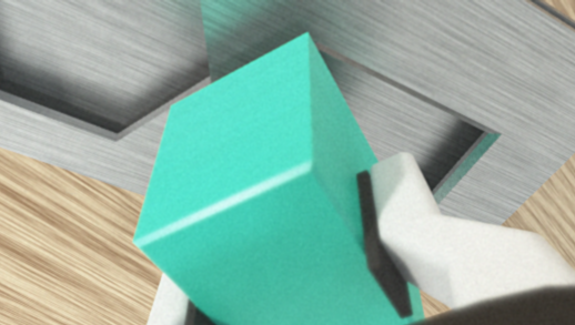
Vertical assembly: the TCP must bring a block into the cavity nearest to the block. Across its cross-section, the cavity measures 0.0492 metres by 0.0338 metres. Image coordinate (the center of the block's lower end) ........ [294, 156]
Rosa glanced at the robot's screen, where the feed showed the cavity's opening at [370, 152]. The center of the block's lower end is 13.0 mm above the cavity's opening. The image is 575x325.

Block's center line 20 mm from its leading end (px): [294, 214]
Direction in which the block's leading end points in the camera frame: [0.00, -0.70, 0.71]
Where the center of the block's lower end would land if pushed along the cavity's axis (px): [290, 123]
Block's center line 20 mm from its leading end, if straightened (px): [302, 217]
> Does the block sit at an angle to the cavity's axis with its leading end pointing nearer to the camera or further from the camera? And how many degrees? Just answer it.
3° further
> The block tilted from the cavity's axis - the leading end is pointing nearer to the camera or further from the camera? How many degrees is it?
3° further
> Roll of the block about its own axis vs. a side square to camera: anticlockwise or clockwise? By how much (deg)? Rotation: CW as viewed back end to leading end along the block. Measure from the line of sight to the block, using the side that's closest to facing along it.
29° anticlockwise
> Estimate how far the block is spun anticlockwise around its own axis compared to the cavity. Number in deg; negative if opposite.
-32
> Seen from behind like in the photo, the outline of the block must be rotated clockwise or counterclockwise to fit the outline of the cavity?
counterclockwise
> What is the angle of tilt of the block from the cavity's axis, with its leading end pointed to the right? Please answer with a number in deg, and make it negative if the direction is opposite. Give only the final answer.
4
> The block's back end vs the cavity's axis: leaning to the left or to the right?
Left
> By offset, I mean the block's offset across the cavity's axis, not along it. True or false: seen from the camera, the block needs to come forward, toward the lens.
False
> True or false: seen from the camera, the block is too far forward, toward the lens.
True
